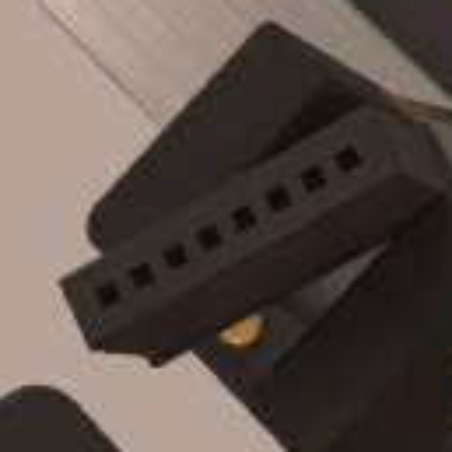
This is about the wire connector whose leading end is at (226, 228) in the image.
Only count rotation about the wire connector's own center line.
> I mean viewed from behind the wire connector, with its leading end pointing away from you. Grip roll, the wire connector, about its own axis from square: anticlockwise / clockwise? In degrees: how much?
anticlockwise, 18 deg
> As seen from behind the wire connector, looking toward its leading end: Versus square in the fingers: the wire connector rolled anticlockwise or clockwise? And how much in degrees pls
anticlockwise, 18 deg
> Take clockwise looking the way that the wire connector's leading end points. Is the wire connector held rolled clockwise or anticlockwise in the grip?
anticlockwise
